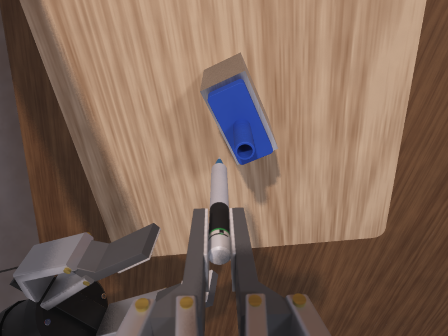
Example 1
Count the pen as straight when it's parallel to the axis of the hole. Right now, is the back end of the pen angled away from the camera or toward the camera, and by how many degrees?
Toward the camera, 3.9 degrees
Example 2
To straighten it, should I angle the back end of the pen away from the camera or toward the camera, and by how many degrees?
Away from the camera, 3.9 degrees
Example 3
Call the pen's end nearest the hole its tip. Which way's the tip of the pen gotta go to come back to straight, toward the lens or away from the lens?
Toward
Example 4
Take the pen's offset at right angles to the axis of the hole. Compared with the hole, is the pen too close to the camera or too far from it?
Too far
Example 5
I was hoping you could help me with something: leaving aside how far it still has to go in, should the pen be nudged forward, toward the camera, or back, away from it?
forward
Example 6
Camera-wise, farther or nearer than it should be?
Farther
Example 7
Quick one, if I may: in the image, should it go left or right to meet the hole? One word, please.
right
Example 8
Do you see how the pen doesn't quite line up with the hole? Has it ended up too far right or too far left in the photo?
It's ended up too far left.
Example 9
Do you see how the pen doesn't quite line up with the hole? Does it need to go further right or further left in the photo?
It needs to go further right.
